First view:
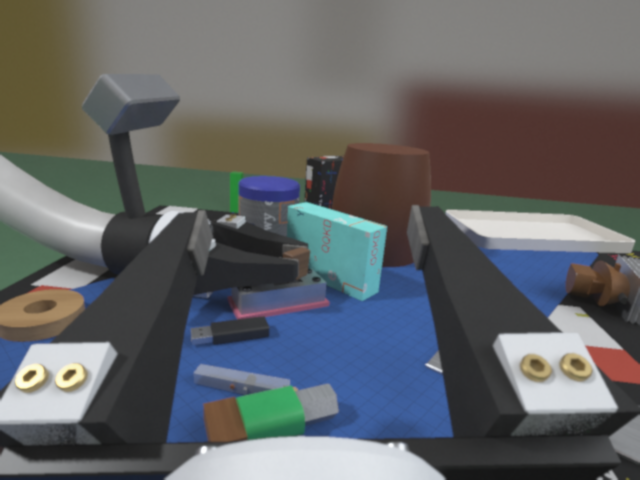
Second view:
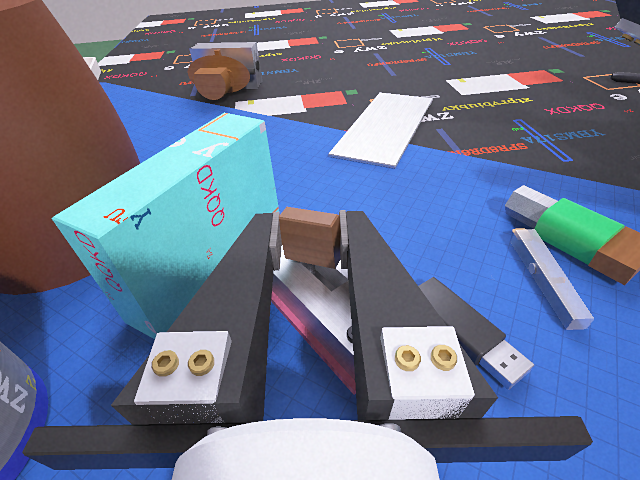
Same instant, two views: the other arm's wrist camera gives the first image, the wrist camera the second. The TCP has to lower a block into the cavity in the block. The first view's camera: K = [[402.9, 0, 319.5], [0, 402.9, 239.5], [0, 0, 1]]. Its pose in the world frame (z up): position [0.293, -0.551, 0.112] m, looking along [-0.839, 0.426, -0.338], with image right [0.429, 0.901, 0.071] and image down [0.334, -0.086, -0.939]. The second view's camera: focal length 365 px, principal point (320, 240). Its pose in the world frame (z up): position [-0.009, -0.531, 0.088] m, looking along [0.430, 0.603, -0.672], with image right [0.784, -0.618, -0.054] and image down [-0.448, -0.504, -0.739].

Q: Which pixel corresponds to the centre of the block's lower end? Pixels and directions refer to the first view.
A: (293, 277)
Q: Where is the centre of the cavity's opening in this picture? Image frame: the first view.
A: (286, 281)
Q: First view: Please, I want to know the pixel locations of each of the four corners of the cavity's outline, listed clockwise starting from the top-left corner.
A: (270, 280), (298, 276), (303, 281), (274, 285)
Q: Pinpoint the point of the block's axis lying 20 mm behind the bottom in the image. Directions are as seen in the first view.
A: (297, 252)
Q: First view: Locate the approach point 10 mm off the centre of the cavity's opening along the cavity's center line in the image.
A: (287, 268)
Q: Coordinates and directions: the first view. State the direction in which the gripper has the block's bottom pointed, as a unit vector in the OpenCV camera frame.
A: [-0.15, 0.94, 0.31]
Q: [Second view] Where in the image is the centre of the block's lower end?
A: (313, 258)
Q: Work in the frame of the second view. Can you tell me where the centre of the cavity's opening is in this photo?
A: (321, 269)
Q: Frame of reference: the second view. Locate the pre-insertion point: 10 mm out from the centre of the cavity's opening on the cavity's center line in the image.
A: (320, 250)
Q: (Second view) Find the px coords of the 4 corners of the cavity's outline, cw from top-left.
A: (296, 259), (313, 249), (349, 279), (331, 291)
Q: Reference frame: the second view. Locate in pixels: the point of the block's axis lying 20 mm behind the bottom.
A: (307, 217)
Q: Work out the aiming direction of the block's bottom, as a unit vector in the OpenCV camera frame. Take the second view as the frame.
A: [0.10, 0.78, 0.62]
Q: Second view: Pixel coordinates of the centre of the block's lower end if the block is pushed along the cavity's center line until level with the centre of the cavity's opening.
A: (314, 262)
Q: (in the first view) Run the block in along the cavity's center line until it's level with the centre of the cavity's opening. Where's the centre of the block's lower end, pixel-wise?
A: (293, 280)
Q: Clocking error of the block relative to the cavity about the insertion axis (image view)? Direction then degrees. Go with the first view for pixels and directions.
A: CCW 29 deg
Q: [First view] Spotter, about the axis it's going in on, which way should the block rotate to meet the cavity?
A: Clockwise
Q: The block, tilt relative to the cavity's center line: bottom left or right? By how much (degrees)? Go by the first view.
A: Left, 5°
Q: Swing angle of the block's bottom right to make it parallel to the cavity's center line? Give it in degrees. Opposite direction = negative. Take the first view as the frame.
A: 5
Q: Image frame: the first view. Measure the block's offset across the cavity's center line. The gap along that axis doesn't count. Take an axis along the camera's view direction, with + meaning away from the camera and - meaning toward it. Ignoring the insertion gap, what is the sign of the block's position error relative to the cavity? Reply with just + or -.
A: +
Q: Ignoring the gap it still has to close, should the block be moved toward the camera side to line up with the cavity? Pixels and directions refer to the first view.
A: Yes
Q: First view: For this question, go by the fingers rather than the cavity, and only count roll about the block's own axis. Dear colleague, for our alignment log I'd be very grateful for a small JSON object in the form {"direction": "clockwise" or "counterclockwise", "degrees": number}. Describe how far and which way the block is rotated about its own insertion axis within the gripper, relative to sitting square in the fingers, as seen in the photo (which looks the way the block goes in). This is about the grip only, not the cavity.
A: {"direction": "clockwise", "degrees": 23}
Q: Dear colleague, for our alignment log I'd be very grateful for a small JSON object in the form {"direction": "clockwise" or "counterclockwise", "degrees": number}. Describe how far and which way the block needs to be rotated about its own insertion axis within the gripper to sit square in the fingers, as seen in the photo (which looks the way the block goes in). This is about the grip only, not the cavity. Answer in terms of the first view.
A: {"direction": "counterclockwise", "degrees": 23}
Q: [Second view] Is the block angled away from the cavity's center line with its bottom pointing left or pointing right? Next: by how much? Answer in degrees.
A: Right, 2°
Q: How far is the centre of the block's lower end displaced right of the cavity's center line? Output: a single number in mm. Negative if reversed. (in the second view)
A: -2.9
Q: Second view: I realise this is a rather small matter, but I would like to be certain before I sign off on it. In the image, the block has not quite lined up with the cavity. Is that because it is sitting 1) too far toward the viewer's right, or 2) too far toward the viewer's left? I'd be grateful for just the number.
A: 2
